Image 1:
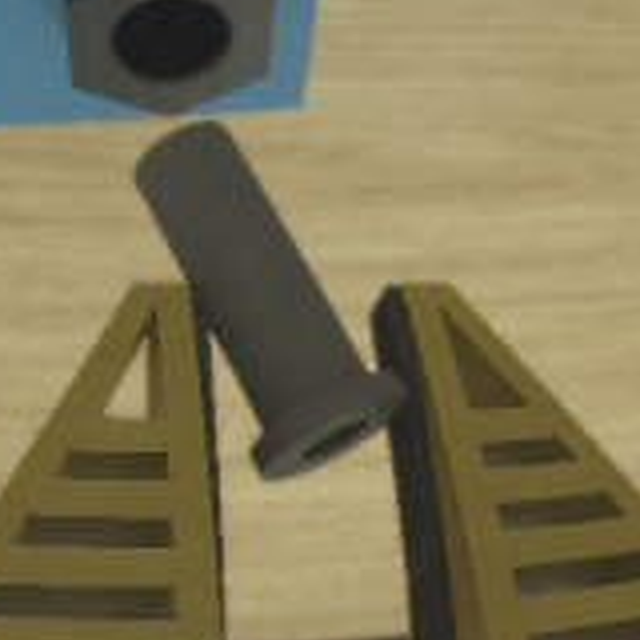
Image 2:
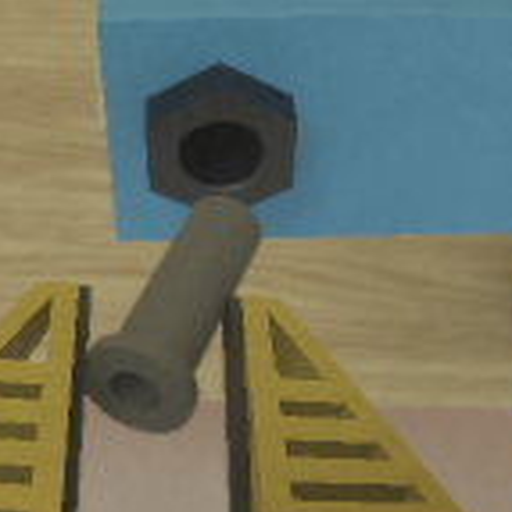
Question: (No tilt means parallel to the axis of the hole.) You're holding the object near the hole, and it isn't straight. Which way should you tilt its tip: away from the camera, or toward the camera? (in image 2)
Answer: toward
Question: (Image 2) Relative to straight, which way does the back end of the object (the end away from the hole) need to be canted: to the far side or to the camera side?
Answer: Far side
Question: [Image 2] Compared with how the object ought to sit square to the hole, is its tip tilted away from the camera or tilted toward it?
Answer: Away from the camera
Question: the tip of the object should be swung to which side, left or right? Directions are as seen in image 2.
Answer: left
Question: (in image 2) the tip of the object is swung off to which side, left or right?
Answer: right
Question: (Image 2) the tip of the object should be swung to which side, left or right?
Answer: left
